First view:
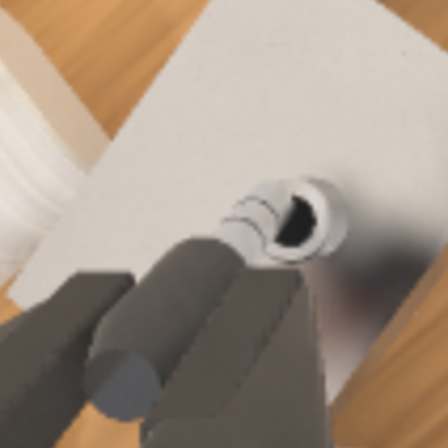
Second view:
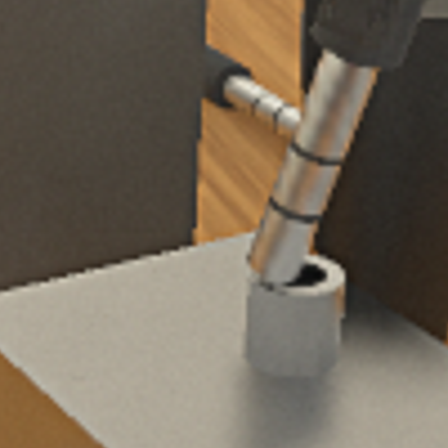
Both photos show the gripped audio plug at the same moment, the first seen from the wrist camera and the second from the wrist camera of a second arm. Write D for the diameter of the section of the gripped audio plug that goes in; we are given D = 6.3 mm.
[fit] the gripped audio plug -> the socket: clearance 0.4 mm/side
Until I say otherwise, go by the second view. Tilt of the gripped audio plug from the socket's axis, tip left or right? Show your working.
Tip at [270, 273]
20 mm back along its center line: [326, 125]
If it were straight, that would be at [281, 113]
The difference has a component of 45.7 px right
At about 8.95 px/mm, that's 45.7 / 8.95 = 5.1 mm
Its tail end leans asin(5.1 / 20) = 15° that way, so its tip points left
Final answer: left
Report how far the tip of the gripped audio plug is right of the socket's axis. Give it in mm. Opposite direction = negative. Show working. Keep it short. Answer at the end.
Tip at [270, 273], socket at [297, 274]
Gap along the axis ≈ 0.7 mm
Pushed straight in, it lands at [269, 278]
Its miss has a component of 26.7 px left
Scale that way ≈ 8.55 px/mm
Offset = 26.7 / 8.55 = 3.1 mm
Final answer: -3.1
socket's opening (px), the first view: [290, 221]
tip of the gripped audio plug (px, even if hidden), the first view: [271, 202]
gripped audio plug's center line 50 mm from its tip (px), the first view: [139, 363]
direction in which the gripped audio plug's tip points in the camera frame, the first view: [0.07, -0.25, 0.97]
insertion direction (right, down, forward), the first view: [0.11, 0.00, 0.99]
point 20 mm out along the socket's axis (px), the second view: [309, 116]
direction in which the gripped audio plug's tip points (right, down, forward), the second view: [-0.29, 0.83, 0.48]
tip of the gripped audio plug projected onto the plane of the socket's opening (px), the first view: [272, 202]
